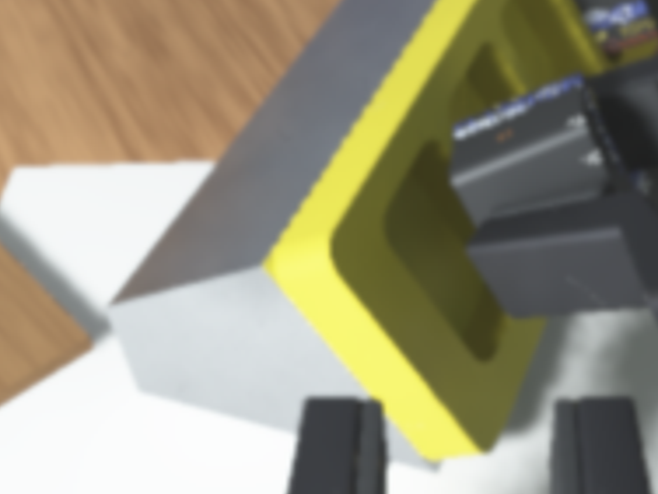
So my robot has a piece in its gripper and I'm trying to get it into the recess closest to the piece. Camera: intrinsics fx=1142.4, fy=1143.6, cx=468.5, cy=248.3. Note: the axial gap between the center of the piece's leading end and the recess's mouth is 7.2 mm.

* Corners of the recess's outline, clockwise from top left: [432, 127], [531, 270], [486, 374], [374, 227]
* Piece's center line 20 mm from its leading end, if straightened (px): [598, 189]
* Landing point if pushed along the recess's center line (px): [455, 226]

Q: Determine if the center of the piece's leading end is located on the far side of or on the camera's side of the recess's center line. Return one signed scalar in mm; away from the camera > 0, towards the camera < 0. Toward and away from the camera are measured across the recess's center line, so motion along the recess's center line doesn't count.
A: 0.6

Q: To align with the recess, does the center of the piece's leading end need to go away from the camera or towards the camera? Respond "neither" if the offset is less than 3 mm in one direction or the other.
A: neither

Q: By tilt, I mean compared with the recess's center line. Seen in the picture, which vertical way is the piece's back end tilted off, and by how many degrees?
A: Up, 7°
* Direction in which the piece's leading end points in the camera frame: [-0.90, 0.35, 0.27]
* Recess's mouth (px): [459, 250]

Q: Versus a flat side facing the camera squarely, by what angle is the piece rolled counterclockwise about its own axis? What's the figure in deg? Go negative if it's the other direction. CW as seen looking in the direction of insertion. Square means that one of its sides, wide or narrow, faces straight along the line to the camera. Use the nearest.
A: 28
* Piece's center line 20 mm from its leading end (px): [608, 171]

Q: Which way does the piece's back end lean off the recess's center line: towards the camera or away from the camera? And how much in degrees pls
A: Away, 20°

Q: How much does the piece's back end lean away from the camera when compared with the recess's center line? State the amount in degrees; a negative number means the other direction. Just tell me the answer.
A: 20
